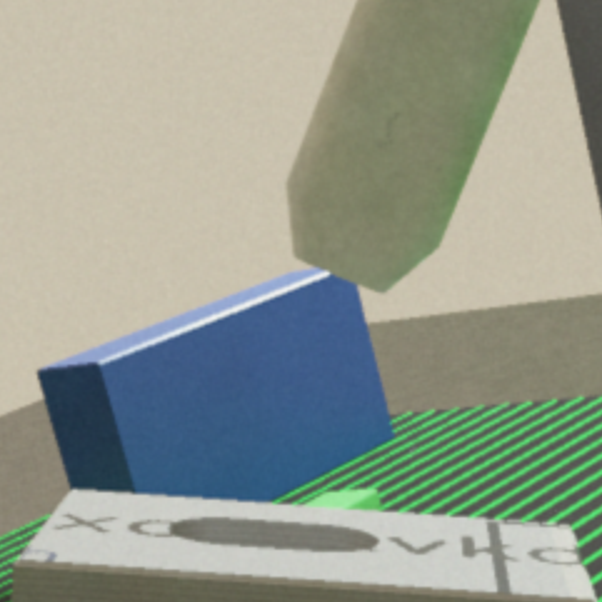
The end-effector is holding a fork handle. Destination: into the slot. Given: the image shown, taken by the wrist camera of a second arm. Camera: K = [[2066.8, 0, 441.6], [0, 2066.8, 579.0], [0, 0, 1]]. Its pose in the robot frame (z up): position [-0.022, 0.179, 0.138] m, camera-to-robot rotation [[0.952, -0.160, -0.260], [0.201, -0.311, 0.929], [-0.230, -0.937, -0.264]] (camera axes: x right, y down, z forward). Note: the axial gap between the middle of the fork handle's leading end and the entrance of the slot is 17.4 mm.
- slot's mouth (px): (274, 534)
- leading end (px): (338, 274)
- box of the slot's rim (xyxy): [168, 517, 378, 552]
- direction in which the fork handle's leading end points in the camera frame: [-0.38, 0.90, 0.22]
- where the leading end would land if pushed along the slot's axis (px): (322, 541)

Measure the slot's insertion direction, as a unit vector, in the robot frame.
[-0.29, -0.09, -0.95]

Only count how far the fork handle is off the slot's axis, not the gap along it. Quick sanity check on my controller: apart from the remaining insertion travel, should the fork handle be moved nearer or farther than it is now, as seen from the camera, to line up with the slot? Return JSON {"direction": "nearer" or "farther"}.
{"direction": "farther"}

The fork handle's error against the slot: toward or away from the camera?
Toward

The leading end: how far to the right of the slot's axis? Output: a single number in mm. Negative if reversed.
3

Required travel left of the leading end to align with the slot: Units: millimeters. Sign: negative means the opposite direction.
3

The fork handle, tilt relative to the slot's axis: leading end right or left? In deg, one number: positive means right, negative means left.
-18

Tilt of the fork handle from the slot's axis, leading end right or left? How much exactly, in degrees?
18 degrees left

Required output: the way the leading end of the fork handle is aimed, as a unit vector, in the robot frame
[-0.56, -0.15, -0.81]

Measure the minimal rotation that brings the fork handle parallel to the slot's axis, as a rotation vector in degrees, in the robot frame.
[4, -18, 0]
